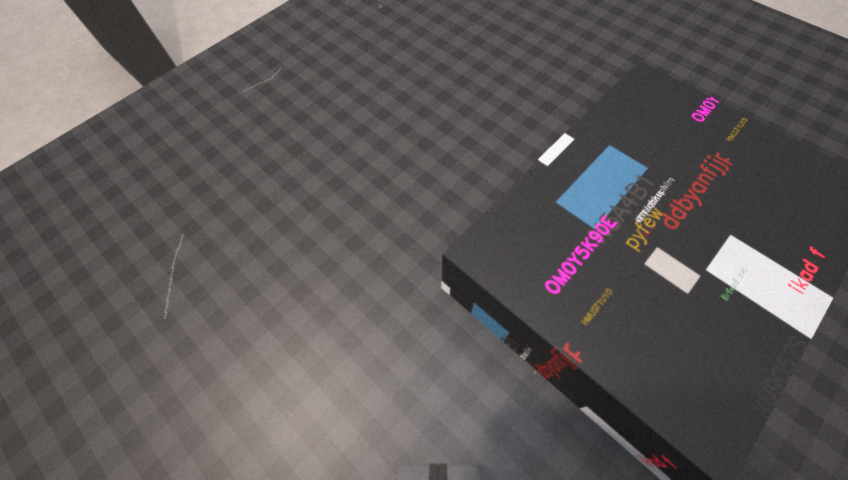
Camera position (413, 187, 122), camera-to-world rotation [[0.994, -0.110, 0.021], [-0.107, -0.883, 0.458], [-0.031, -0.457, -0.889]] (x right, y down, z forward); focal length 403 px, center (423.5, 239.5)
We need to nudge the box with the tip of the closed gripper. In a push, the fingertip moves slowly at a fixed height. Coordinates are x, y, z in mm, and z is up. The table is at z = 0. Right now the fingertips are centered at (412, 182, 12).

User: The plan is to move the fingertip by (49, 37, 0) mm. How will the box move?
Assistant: It slides along with almost no turn.
